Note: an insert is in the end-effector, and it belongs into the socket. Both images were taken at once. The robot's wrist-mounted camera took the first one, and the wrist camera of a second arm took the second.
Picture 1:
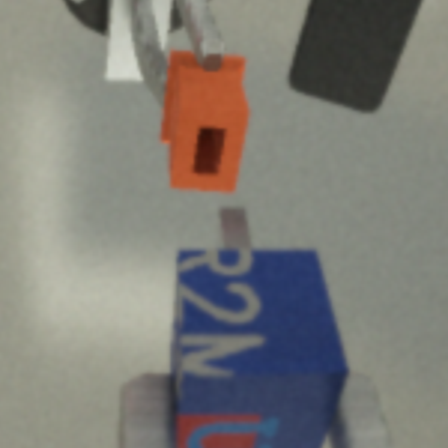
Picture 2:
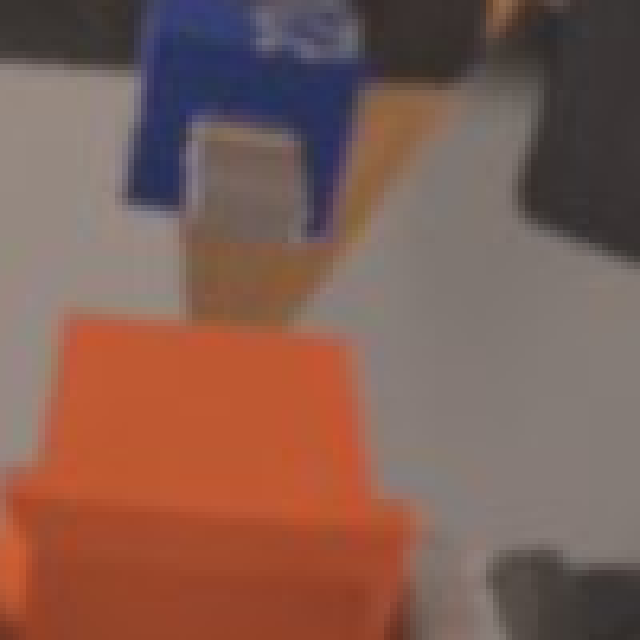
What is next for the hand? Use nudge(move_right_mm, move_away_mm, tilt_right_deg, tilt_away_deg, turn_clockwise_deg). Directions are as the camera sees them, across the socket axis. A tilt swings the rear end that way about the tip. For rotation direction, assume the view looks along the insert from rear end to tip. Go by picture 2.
nudge(-4.3, -0.3, 0, 0, 4)
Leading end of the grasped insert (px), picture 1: [228, 230]
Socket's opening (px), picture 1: [208, 151]
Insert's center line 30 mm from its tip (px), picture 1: [249, 385]
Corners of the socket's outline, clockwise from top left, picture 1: [198, 126], [226, 128], [218, 175], [191, 173]
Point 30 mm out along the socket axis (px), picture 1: [222, 254]
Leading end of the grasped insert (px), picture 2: [247, 214]
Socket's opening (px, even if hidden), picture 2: [193, 407]
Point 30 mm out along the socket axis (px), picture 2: [195, 210]
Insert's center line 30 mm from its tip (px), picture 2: [238, 85]
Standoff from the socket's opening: 29.4 mm
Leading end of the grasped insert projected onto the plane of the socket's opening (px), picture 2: [259, 409]
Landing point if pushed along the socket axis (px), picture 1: [214, 132]
